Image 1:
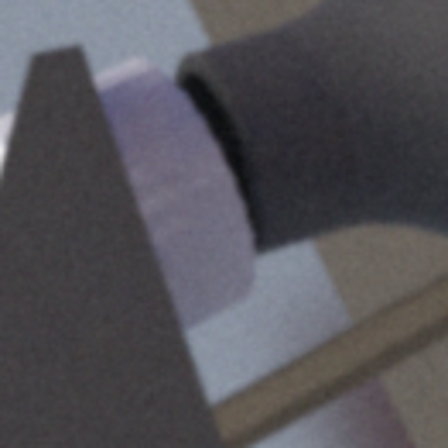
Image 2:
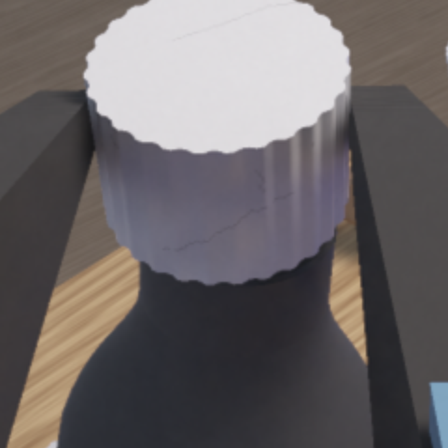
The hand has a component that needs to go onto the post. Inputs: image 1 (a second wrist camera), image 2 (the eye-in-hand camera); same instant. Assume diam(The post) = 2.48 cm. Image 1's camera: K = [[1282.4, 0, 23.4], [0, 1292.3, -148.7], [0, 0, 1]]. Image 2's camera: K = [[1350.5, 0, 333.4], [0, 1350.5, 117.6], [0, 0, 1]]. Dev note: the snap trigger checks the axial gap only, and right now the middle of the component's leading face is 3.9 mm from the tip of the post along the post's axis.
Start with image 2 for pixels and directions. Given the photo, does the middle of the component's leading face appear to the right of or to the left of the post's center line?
left

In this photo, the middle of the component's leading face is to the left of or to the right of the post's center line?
left

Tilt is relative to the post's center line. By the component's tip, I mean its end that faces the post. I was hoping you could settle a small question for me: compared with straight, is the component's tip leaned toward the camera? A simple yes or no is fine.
No

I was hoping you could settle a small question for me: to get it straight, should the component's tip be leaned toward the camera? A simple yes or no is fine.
Yes

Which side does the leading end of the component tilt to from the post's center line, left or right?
right

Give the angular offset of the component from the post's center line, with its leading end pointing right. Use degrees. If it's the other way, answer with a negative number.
+5
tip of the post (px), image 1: (213, 155)
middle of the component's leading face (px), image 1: (185, 177)
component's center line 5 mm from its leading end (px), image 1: (149, 195)
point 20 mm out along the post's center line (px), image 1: (56, 203)
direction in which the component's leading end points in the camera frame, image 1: [0.90, -0.33, 0.29]
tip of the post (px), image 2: (239, 216)
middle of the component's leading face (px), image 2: (227, 193)
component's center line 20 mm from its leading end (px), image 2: (218, 68)
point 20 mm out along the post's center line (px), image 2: (246, 85)
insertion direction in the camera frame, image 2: [-0.09, 0.82, 0.57]
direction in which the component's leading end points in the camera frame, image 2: [0.00, 0.75, 0.66]
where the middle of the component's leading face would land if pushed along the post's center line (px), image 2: (225, 217)
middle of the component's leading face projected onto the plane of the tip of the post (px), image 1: (215, 168)

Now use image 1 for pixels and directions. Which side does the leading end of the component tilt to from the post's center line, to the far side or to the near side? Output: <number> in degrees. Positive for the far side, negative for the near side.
+2

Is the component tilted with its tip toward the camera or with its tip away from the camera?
It's tilted 2° with its tip away from the camera.
